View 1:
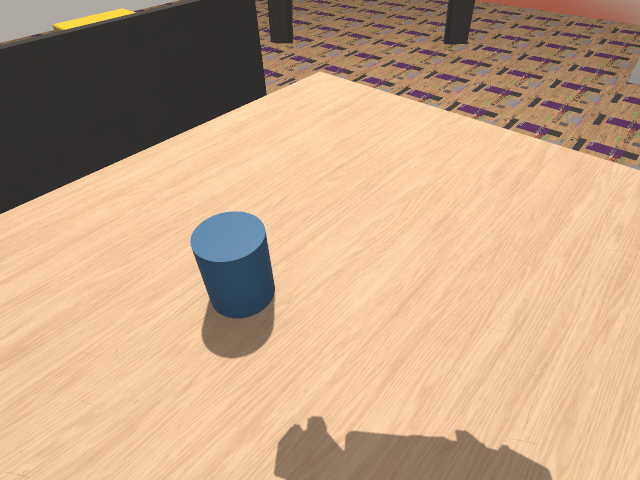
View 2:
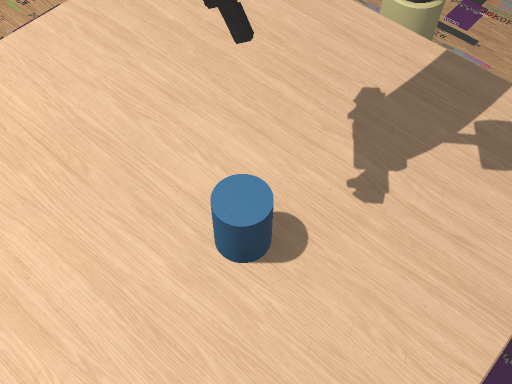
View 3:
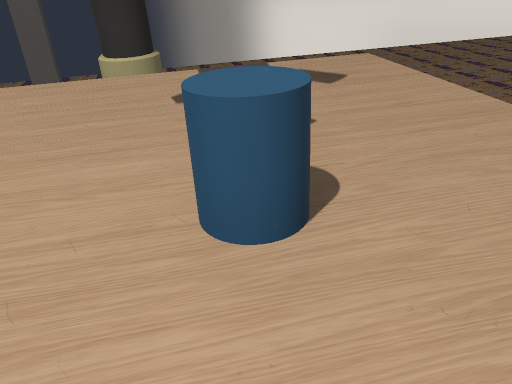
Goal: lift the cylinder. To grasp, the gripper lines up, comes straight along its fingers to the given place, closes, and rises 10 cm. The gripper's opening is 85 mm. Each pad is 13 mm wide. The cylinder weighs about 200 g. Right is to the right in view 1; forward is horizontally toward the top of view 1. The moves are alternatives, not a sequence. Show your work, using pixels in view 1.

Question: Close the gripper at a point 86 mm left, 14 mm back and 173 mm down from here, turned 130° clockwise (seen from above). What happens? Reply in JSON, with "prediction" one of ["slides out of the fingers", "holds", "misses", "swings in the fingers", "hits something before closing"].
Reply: Open fingertips: (210, 302) and (292, 248)
Their height above the table: 51 mm
Way in: clear.
The fingers overlap it by 17 mm from their tips.
They meet a corner or a slope.
That's too steep for friction to hold.
Answer: {"prediction": "slides out of the fingers"}

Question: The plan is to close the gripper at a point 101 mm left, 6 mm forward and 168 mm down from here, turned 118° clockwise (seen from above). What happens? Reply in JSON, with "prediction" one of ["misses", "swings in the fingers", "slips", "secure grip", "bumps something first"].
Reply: Open fingertips: (202, 284) and (269, 224)
Their height above the table: 56 mm
Way in: clear.
The fingers overlap it by 22 mm from their tips.
Width at the pads: 61 mm
Once gripped, the pads press on it head-on.
Weight: about 200 g
Center of mass: (236, 265)
The pads can hold that.
Answer: {"prediction": "secure grip"}
